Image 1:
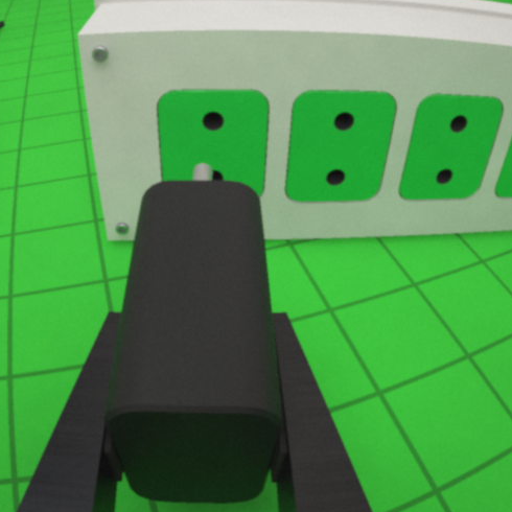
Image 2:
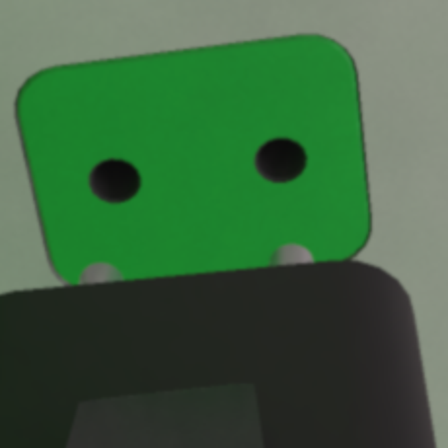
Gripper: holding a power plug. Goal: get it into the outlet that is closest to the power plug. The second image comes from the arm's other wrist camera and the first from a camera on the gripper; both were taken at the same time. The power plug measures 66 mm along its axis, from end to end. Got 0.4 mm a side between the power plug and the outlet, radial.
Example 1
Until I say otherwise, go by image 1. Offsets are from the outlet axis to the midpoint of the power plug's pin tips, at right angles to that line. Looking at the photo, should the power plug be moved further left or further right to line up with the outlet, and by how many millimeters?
Further right, 3 mm

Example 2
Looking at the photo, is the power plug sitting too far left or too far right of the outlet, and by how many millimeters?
Too far left, 3 mm

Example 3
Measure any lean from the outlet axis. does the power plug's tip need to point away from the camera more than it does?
yes

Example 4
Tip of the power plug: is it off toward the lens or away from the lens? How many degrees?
Toward the lens, 2°
